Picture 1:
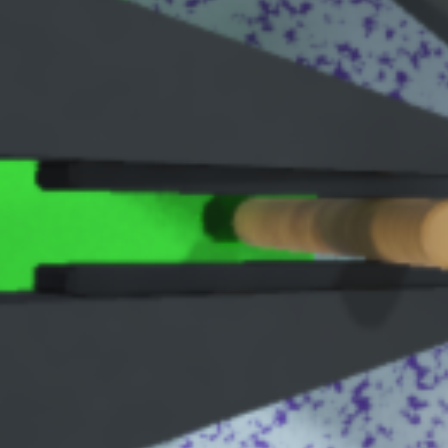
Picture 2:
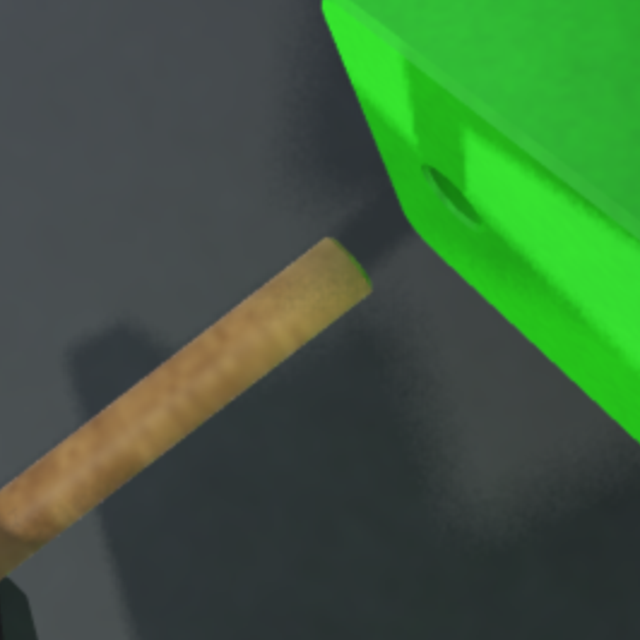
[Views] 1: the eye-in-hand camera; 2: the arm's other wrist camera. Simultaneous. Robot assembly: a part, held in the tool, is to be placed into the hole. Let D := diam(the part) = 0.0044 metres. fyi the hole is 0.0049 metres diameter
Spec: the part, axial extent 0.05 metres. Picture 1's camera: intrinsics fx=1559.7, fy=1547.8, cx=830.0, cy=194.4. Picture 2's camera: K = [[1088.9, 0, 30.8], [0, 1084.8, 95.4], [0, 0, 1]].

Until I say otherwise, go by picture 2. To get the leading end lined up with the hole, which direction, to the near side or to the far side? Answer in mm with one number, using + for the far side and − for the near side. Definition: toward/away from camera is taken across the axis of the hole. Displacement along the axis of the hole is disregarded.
-0.2
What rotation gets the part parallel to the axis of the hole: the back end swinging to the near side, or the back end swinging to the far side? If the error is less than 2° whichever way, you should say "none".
none
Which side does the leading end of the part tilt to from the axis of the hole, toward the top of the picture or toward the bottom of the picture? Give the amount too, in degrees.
0°
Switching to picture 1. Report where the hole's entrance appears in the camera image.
(230, 217)
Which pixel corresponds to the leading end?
(258, 222)
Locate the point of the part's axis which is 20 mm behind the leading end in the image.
(322, 226)
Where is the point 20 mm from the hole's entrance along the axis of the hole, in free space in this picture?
(289, 219)
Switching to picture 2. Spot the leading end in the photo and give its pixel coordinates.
(351, 261)
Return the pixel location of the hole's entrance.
(452, 198)
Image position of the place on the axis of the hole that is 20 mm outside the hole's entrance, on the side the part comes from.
(204, 389)
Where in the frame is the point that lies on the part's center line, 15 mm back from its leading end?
(167, 405)
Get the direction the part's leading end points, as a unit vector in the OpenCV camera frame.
[0.79, -0.61, 0.01]
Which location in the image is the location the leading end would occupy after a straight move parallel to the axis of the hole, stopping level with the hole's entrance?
(444, 190)
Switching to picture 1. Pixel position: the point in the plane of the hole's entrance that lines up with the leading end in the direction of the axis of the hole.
(237, 220)
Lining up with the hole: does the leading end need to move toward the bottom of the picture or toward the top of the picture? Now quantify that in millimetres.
0.4 mm up
